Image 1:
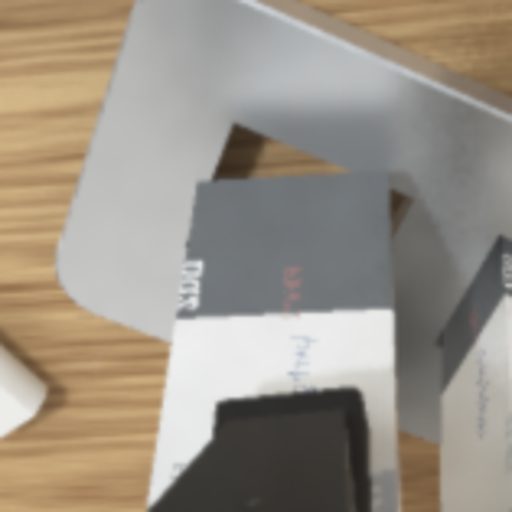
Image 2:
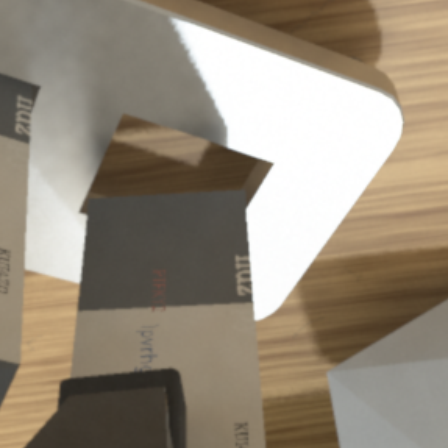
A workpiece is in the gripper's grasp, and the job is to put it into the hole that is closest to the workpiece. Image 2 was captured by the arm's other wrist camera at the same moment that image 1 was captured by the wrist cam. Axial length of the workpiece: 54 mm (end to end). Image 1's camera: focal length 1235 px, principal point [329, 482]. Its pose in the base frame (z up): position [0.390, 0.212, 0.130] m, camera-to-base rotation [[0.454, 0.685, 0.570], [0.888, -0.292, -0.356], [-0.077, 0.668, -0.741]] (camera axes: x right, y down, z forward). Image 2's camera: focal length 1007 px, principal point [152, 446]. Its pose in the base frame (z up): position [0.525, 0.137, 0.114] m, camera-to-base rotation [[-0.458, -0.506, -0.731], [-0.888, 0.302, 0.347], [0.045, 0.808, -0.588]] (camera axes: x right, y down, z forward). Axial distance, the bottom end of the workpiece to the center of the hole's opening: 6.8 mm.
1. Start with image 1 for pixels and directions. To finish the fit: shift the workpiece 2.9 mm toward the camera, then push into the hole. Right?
No. That move goes the wrong way. Tilt the workpiece's back end 4° left and 5° toward the camera, pivoting on its tip. Roll it 27° clockwise, as seen from its back end. Move the workpiece 2.9 mm away from the camera. Then push it straight in.

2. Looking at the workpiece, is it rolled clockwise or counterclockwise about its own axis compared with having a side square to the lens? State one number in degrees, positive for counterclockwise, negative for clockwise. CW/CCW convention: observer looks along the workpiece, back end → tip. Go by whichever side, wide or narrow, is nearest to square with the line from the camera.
8

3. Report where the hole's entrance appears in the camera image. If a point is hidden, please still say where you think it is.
[296, 223]

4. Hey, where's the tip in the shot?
[299, 233]

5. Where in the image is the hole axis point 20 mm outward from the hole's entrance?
[276, 328]

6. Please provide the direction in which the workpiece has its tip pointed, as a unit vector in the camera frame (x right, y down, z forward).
[0.02, -0.74, 0.67]

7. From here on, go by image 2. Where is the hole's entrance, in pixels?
[175, 188]

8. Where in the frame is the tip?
[170, 241]

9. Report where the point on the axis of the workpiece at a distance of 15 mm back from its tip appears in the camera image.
[169, 319]

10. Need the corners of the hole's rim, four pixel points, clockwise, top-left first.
[123, 112], [276, 162], [219, 253], [78, 212]

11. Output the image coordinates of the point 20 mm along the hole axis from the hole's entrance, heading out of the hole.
[185, 300]

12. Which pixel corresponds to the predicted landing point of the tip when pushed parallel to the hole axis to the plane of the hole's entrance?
[167, 205]

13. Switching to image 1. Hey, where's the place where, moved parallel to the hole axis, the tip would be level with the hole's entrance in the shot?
[305, 200]
